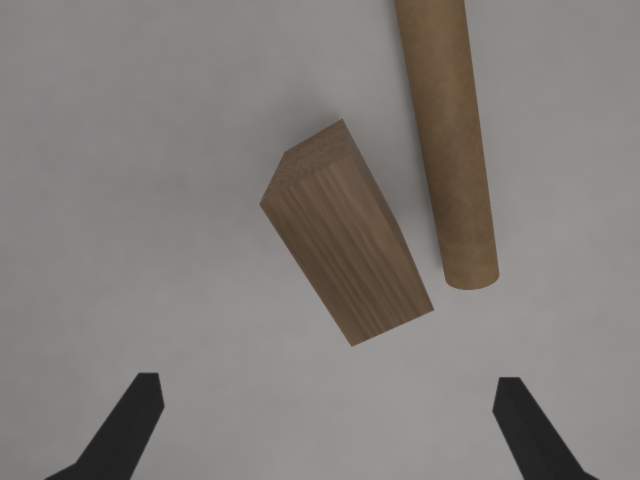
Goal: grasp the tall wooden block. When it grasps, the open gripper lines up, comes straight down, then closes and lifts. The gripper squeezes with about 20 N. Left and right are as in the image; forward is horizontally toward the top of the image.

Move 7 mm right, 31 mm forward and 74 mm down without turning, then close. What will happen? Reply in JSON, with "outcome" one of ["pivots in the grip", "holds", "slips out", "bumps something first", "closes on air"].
{"outcome": "holds"}
